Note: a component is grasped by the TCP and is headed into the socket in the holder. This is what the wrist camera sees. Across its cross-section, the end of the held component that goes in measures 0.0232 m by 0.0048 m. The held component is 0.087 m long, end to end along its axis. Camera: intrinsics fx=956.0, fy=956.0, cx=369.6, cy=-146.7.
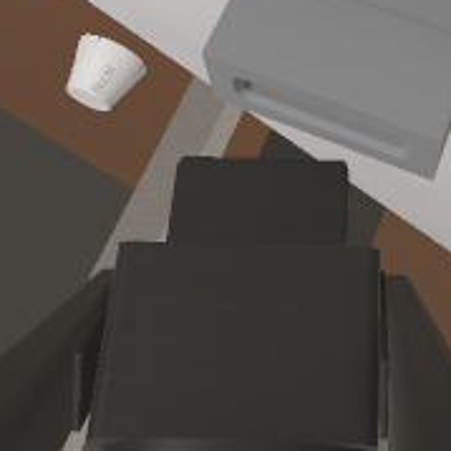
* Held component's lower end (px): (264, 163)
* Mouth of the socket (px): (319, 118)
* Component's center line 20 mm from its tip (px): (250, 324)
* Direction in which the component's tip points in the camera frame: [0.02, -0.80, 0.60]
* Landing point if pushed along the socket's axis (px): (287, 113)
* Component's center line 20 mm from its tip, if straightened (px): (197, 313)

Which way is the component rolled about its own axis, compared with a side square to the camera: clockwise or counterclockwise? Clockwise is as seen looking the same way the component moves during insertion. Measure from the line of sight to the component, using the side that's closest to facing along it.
Counterclockwise

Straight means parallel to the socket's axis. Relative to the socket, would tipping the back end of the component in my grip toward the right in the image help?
No

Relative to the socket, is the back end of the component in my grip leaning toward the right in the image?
Yes

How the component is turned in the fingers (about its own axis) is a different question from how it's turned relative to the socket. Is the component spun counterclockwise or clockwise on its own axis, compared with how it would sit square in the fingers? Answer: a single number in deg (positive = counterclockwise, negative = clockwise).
0

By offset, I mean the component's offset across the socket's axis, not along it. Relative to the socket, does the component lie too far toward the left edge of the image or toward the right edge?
It lies too far toward the left edge.

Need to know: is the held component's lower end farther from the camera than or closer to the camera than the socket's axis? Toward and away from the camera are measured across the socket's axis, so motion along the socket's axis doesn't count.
Farther

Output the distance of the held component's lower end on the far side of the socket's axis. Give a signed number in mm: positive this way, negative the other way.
4

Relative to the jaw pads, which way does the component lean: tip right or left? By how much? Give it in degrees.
0°
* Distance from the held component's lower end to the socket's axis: 6 mm
